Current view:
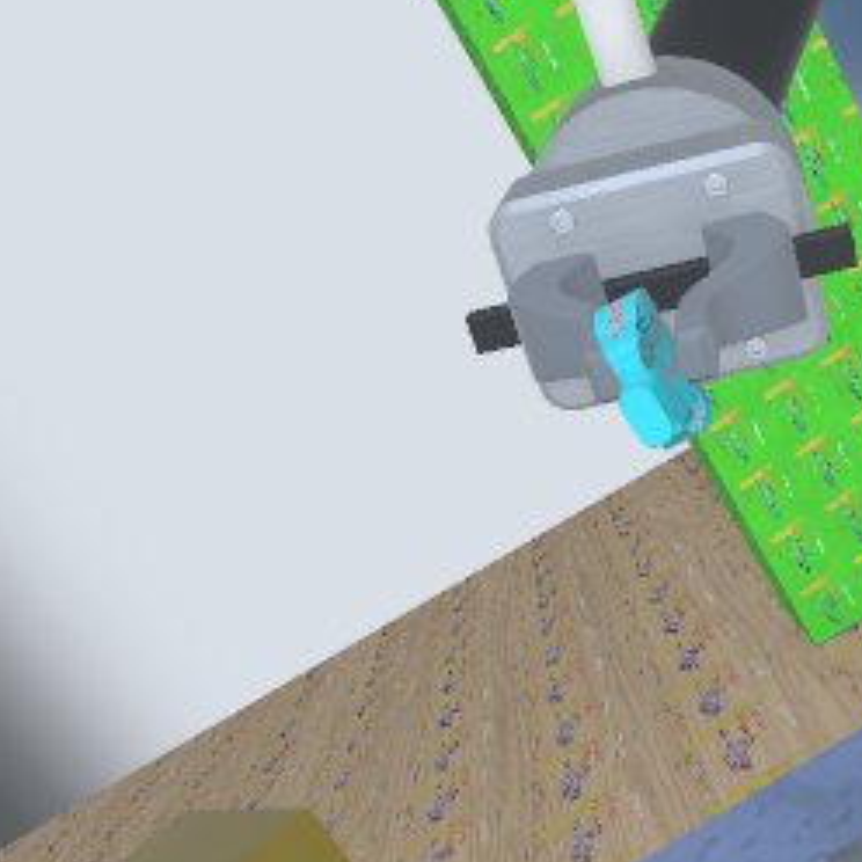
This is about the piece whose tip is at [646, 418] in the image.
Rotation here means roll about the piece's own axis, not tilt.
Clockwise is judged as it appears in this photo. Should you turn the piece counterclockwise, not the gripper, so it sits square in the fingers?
no
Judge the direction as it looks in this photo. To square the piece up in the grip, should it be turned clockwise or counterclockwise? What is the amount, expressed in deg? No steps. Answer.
clockwise, 15°
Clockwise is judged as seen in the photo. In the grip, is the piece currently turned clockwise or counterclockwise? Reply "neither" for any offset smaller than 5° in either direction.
counterclockwise
